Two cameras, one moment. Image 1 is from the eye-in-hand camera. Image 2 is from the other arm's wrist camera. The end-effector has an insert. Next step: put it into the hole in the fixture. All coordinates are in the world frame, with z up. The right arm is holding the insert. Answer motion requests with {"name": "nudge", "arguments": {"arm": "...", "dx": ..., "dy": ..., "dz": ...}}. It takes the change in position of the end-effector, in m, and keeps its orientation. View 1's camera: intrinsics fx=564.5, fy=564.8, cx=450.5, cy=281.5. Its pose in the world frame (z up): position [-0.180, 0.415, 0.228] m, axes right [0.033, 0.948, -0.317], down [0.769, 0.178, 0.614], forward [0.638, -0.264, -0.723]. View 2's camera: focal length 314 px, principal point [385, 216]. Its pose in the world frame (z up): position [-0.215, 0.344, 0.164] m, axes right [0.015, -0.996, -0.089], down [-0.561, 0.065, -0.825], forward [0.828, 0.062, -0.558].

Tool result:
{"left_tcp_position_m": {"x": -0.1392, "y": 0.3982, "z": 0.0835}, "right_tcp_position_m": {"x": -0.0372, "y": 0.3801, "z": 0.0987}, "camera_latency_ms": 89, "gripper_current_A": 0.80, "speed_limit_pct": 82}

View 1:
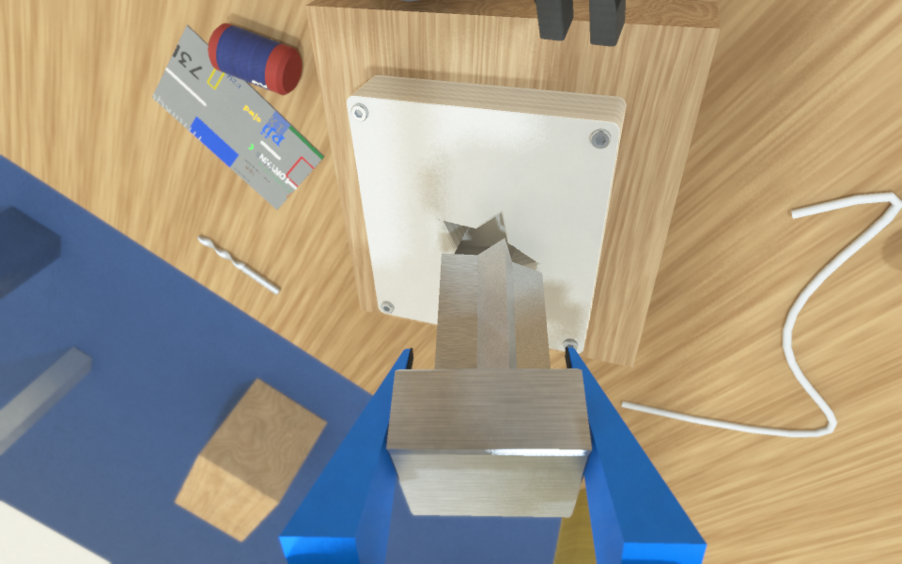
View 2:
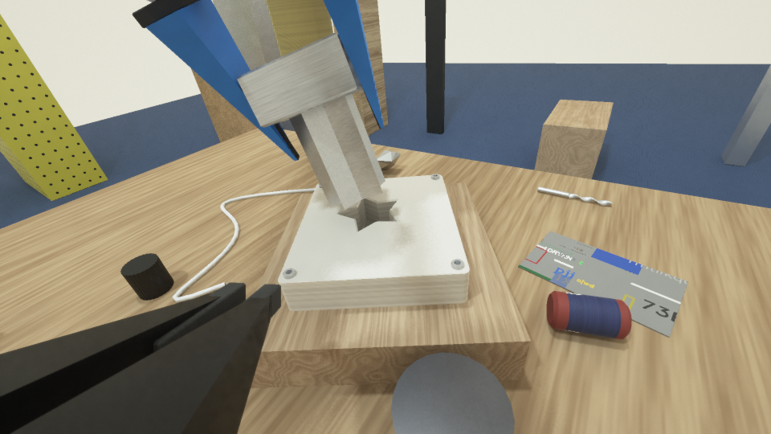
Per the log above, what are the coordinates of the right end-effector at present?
{"x": -0.0372, "y": 0.3801, "z": 0.0987}
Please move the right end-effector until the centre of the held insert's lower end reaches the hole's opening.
{"name": "nudge", "arguments": {"arm": "right", "dx": 0.0017, "dy": -0.0054, "dz": -0.0136}}
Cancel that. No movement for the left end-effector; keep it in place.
{"name": "nudge", "arguments": {"arm": "left", "dx": 0.0000, "dy": 0.0000, "dz": 0.0000}}
